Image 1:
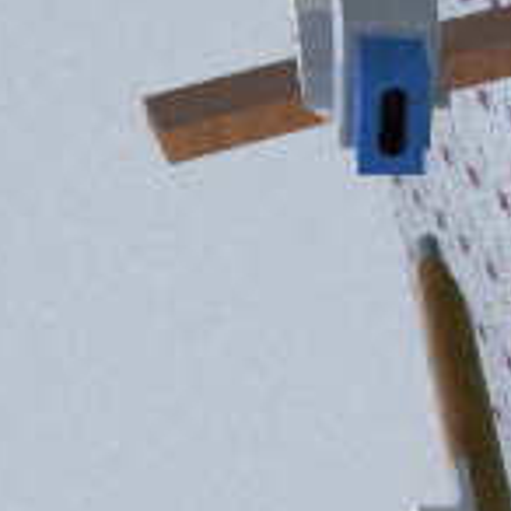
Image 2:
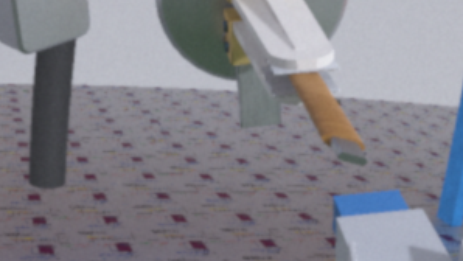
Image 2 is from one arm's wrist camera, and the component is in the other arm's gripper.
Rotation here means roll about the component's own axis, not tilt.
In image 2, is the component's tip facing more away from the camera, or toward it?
toward
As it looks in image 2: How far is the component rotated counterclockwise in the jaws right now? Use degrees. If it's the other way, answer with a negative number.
-22
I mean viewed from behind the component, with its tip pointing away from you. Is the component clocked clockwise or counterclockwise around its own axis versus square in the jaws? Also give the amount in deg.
counterclockwise, 22°
